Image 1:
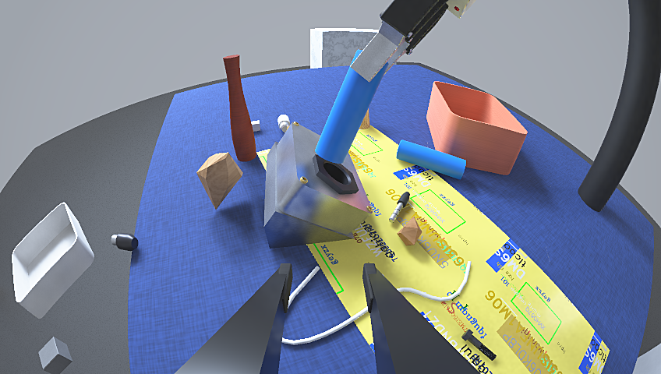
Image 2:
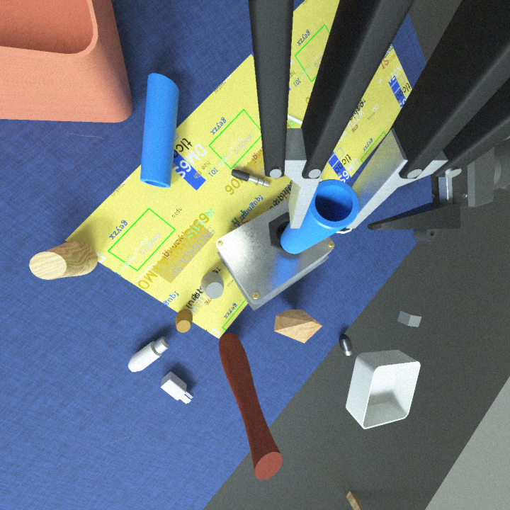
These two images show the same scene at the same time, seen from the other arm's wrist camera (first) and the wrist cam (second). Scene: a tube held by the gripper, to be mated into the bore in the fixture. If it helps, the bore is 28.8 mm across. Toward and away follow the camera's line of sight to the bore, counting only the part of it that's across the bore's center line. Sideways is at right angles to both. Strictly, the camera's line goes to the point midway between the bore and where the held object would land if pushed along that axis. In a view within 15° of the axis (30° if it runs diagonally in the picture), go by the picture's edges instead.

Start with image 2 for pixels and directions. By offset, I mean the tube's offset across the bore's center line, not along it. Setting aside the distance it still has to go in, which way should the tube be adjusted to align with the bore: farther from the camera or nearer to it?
Farther
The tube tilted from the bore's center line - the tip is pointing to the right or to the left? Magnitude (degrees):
Left, 6°
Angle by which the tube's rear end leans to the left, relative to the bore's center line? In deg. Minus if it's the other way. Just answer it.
-6
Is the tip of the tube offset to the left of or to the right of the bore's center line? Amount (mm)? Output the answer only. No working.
Right, 7.4 mm
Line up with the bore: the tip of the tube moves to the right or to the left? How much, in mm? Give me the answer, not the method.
Left, 7.4 mm
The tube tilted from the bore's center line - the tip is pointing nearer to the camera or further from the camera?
Further
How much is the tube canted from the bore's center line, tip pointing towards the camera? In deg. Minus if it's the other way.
-13
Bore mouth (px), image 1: (337, 172)
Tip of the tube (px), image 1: (329, 155)
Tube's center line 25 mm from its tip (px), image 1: (340, 131)
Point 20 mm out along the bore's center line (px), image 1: (350, 156)
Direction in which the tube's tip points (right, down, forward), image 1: [-0.37, 0.81, 0.46]
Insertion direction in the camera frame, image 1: [-0.57, 0.68, 0.46]
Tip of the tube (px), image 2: (293, 240)
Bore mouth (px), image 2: (290, 231)
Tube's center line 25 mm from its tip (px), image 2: (299, 234)
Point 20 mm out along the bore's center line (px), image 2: (293, 222)
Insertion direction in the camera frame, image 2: [0.00, 0.37, 0.93]
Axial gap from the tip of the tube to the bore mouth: 8.3 mm
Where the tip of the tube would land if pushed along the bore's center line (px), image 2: (292, 243)
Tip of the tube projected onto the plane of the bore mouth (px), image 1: (324, 161)
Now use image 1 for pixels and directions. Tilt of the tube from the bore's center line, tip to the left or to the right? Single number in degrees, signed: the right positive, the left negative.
14
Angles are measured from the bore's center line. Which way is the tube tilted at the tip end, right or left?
Right
